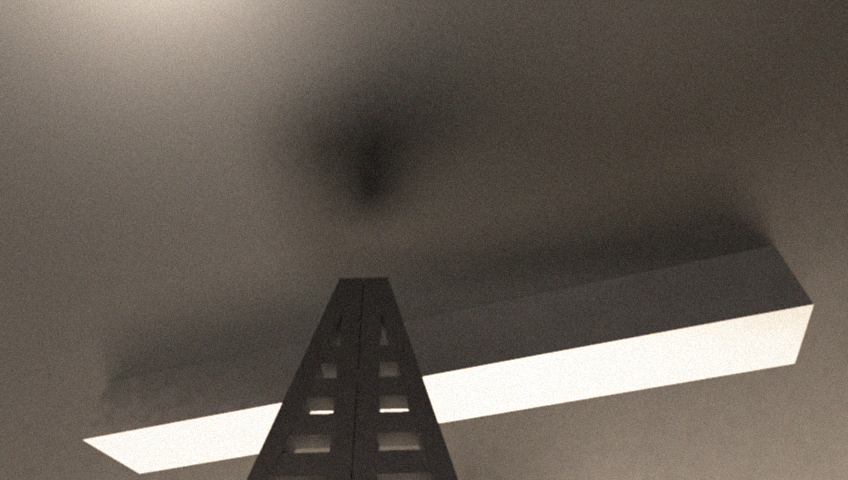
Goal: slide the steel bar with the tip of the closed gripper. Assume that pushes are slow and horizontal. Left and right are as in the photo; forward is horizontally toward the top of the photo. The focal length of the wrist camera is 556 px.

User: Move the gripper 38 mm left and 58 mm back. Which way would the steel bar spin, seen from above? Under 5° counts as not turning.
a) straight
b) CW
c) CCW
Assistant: c

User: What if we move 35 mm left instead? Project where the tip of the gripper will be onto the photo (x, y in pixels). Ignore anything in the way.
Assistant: (184, 287)

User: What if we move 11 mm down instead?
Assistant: (366, 244)
